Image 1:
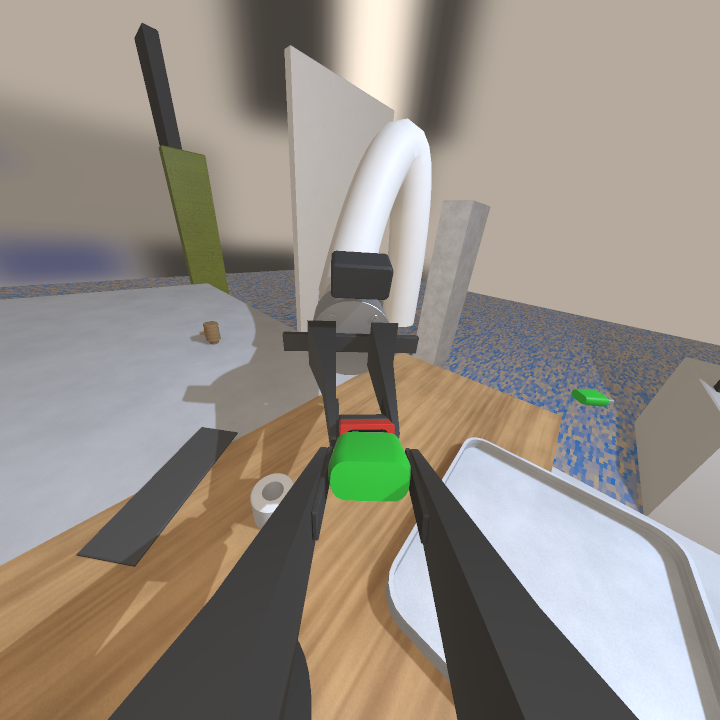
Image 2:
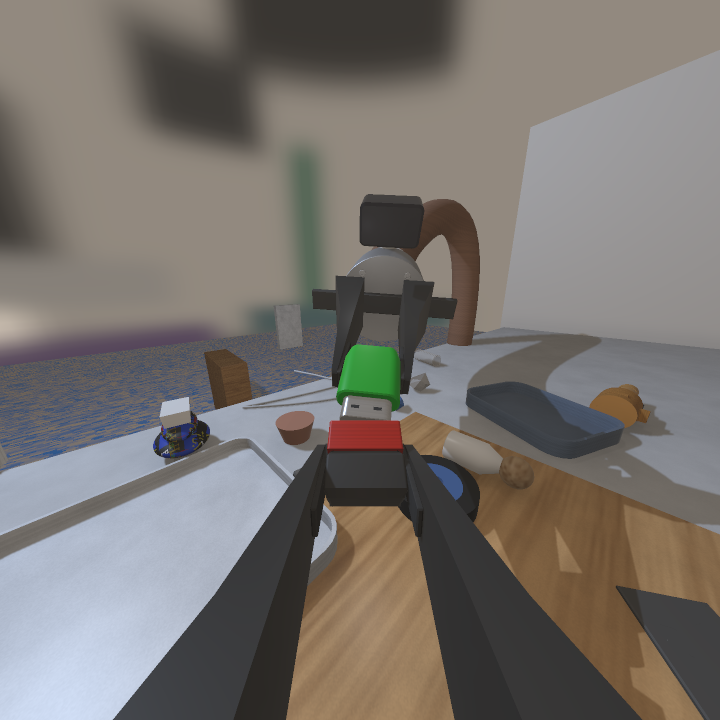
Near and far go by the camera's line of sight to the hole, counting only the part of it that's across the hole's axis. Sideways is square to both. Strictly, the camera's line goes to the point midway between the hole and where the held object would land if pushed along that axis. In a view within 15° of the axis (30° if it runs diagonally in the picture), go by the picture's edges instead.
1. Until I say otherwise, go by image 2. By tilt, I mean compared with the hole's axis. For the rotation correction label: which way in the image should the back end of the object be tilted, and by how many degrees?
Left, 7.3°
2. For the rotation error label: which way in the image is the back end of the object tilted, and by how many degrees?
Right, 7.3°
